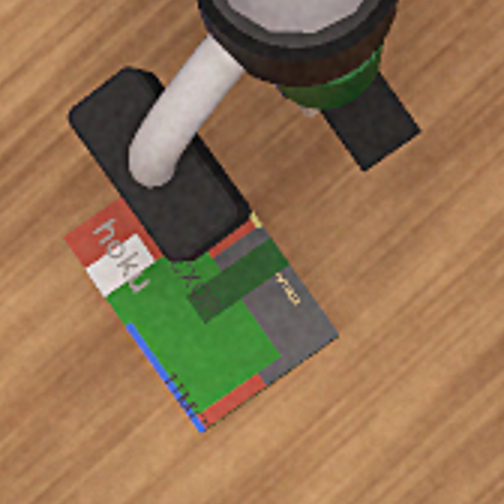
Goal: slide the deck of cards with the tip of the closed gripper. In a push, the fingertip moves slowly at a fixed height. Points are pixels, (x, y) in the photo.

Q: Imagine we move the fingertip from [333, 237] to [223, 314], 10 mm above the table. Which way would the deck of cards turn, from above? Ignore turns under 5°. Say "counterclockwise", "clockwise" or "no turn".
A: clockwise
